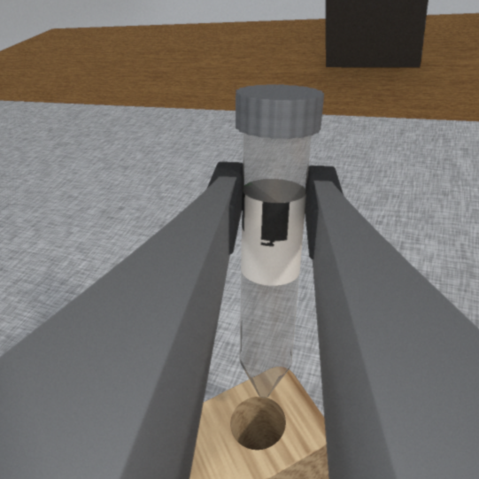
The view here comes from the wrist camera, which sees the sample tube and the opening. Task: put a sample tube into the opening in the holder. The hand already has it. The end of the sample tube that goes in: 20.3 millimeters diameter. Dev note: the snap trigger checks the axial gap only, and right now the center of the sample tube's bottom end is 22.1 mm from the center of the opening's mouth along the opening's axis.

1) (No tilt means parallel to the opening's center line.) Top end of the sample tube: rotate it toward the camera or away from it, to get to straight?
Toward
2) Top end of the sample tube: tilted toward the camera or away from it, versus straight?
Away
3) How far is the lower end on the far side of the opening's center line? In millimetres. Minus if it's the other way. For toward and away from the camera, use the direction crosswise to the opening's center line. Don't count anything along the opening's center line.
-0.7
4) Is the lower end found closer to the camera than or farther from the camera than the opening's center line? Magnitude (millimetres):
Closer, 0.7 mm
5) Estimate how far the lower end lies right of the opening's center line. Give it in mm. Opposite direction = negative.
4.5
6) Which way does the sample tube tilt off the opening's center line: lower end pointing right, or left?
Left
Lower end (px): (263, 392)
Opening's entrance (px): (257, 422)
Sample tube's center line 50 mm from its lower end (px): (269, 290)
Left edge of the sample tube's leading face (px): (257, 393)
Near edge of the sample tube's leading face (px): (264, 397)
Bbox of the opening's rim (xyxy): [230, 396, 285, 449]
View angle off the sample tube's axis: 43°
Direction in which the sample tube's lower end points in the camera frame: [-0.01, 0.90, 0.44]
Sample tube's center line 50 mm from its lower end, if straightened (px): (250, 309)
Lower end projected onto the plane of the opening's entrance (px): (268, 421)
